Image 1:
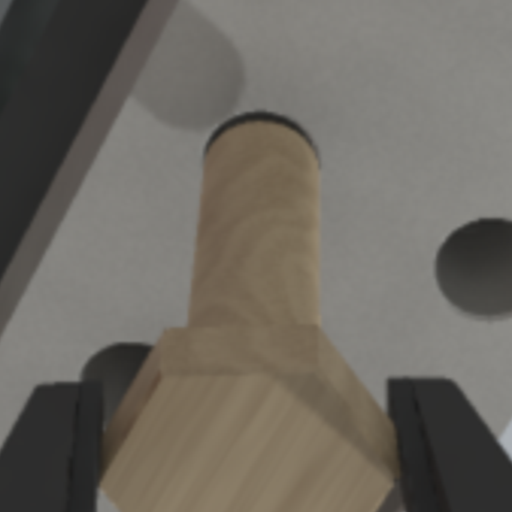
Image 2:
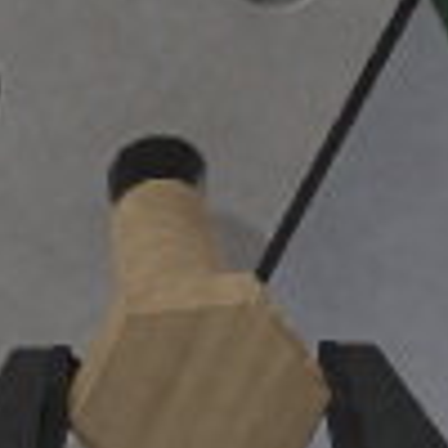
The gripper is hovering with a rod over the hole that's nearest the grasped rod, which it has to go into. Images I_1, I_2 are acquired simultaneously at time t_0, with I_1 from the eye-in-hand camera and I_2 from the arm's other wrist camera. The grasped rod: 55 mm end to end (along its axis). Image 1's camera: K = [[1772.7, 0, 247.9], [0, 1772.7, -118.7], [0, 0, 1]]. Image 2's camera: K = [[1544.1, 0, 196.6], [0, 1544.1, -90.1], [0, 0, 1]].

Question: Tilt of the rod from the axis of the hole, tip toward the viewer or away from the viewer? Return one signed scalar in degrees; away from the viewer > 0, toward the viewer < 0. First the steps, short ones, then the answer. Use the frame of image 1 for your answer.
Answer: Tip at (261, 172)
50 mm back along its center line: (247, 448)
If it were straight, that would be at (265, 424)
The difference has a component of 24.4 px away from the viewer
At about 8.99 px/mm, that's 24.4 / 8.99 = 2.7 mm
Its back end leans asin(2.7 / 50) = 3° that way, so its tip points toward the viewer
=> -3
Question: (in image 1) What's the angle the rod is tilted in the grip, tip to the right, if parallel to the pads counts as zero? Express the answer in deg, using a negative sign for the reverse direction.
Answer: +4
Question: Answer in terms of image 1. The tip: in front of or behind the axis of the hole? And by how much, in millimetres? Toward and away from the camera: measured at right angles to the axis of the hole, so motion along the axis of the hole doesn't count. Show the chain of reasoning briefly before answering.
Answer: Image 1: tip at (261, 172), hole at (259, 164)
Image 2: tip at (161, 226), hole at (160, 183)
Let g be the gap along the axis, d the offset away from image 1's camera, and s the offset to the right in image 1
s ≈ 0.2 mm
In image 1 it looks 0.9 mm out along the axis: 0.46 g + 0.89 d = 0.9
In image 2 it looks 5.8 mm out along the axis: 0.39 g - 0.92 d - 0.07 s = 5.8
Solving: g = 7.8 mm, d = -3.0 mm
=> in front, 3.0 mm
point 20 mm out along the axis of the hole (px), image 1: (260, 246)
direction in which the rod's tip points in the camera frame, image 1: [0.03, -0.37, 0.93]
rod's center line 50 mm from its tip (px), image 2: (196, 393)
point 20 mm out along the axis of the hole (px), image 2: (166, 242)
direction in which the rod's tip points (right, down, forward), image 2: [-0.10, -0.16, 0.98]
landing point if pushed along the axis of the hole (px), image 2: (159, 203)
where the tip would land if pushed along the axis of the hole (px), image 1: (260, 142)
